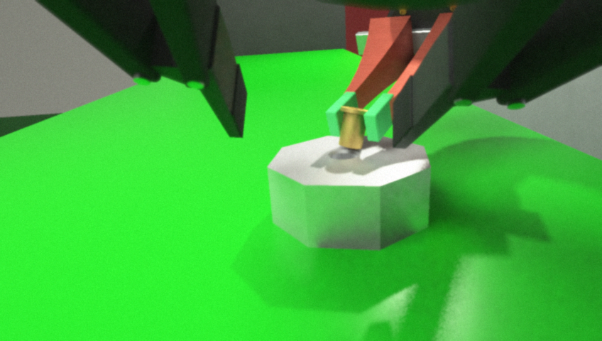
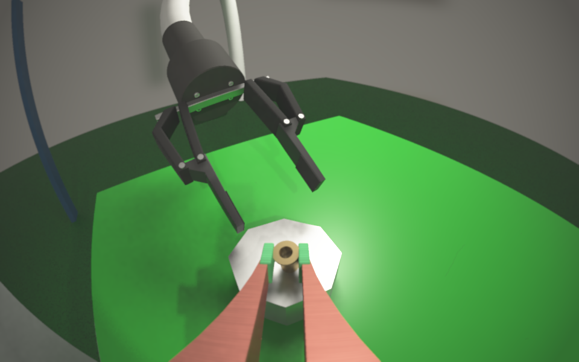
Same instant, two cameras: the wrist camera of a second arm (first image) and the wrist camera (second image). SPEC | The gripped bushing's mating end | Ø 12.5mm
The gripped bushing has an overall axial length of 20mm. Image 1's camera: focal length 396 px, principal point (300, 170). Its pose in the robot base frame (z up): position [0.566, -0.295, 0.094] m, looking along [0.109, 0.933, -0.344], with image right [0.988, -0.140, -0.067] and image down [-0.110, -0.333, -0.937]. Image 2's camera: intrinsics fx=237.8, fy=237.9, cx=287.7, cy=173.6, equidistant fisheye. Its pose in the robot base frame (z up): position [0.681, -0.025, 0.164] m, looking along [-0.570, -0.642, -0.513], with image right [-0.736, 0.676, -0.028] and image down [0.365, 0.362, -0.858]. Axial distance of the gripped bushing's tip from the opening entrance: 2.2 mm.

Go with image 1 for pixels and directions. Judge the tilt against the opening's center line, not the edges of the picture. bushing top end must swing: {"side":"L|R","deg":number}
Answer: {"side":"L","deg":12}
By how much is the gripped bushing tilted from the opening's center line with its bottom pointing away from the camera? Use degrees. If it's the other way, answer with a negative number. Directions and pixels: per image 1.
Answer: -9
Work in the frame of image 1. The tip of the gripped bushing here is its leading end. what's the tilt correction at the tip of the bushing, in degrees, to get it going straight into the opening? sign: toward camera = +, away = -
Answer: -9°
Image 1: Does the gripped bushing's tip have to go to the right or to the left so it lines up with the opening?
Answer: left
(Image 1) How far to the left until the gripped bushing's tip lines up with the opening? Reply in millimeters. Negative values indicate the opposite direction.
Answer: 3.4
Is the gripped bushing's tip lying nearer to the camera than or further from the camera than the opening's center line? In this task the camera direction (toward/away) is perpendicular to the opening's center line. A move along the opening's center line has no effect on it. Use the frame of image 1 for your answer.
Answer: further
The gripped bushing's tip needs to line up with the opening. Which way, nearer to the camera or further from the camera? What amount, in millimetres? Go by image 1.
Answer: 6.9 mm nearer
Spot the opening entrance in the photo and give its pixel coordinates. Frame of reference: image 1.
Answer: (343, 154)
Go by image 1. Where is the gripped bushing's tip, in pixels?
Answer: (350, 146)
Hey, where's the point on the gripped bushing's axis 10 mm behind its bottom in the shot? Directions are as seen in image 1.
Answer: (353, 127)
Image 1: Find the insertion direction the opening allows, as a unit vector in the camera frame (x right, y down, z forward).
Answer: [0.07, 0.94, 0.34]
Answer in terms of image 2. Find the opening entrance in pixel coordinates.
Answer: (289, 258)
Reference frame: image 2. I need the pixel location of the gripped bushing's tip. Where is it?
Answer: (290, 264)
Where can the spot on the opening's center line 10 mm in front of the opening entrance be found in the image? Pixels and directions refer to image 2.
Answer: (289, 249)
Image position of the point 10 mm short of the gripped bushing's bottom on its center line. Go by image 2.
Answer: (288, 258)
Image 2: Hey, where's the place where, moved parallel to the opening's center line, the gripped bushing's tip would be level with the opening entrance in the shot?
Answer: (290, 266)
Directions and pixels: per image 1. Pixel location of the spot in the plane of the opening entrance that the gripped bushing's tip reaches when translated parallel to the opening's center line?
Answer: (350, 150)
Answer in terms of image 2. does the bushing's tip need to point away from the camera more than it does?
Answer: no
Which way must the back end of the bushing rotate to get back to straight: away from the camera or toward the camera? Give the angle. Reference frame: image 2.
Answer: Away from the camera, 13°
